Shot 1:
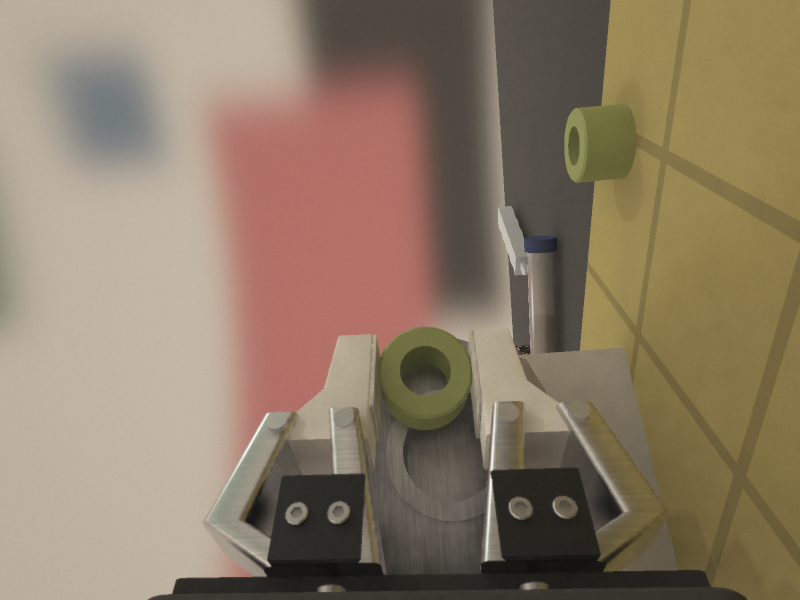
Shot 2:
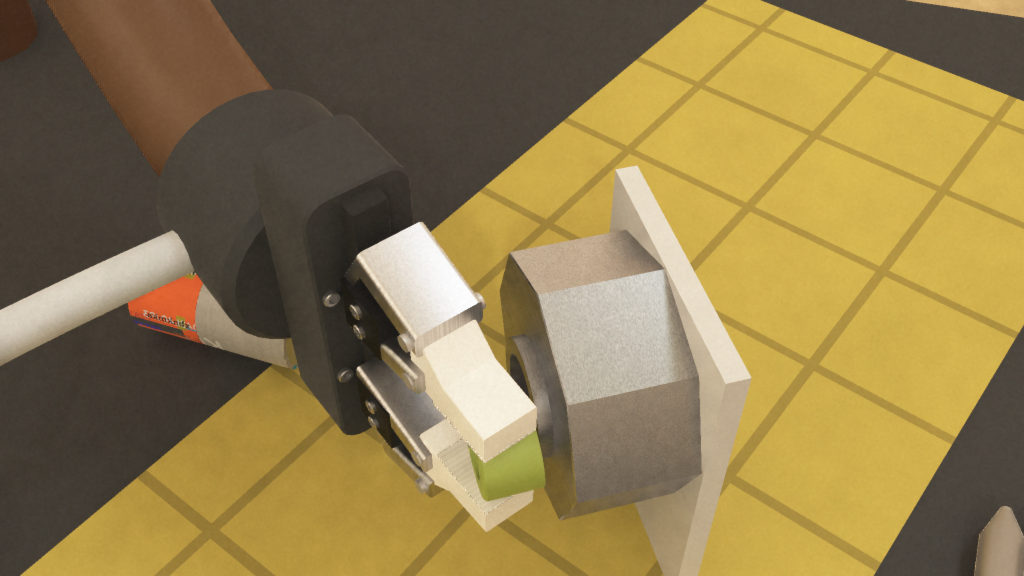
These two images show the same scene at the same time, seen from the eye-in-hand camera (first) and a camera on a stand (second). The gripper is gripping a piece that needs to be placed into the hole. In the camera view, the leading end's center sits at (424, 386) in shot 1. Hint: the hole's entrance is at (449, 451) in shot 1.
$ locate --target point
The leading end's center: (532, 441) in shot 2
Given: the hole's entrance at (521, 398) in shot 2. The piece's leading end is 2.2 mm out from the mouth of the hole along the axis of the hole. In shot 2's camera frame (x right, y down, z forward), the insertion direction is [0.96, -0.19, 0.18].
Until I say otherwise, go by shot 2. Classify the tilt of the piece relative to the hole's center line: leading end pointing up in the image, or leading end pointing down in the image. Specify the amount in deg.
Up, 1.2°
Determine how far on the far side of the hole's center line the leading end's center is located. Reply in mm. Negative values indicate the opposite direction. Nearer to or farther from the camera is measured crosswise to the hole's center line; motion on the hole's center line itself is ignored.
-14
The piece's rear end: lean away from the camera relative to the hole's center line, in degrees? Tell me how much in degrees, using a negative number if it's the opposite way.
2.0
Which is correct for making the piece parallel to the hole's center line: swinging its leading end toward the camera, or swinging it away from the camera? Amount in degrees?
Away, 2.0°
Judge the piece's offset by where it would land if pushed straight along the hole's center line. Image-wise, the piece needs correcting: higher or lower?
Higher
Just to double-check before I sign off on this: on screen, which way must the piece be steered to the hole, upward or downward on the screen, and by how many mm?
Upward, 12 mm
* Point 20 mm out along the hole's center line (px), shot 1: (450, 439)
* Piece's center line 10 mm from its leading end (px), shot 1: (425, 376)
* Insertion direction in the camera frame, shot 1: [0.08, 0.42, 0.90]
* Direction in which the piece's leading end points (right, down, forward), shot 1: [0.04, 0.42, 0.91]
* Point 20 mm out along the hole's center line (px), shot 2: (450, 414)
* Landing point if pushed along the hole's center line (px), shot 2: (540, 439)
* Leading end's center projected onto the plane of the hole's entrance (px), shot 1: (424, 388)
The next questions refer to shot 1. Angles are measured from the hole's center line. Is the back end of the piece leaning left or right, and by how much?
Right, 2.3°
